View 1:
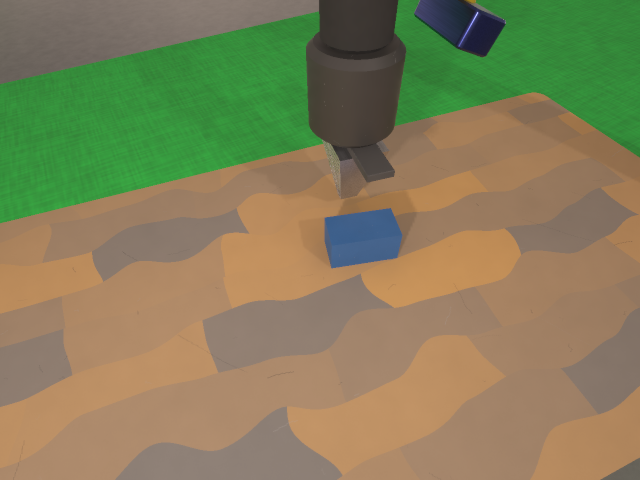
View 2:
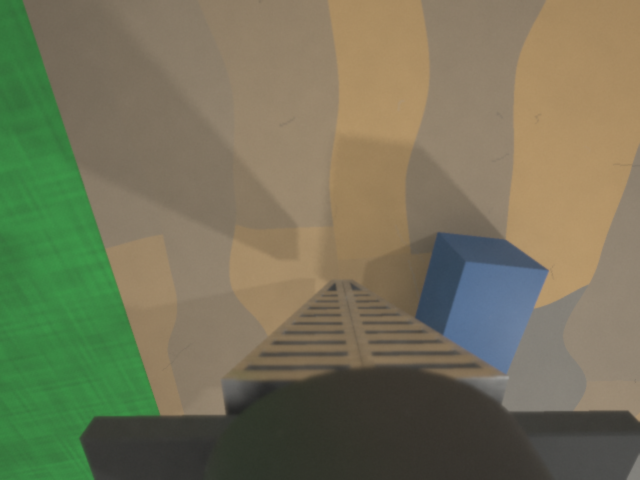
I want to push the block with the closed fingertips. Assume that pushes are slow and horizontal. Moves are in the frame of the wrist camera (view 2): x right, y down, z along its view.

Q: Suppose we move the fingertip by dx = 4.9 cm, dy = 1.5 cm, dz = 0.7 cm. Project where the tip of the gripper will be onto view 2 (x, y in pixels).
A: [459, 328]

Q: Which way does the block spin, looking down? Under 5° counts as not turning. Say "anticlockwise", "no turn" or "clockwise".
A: anticlockwise
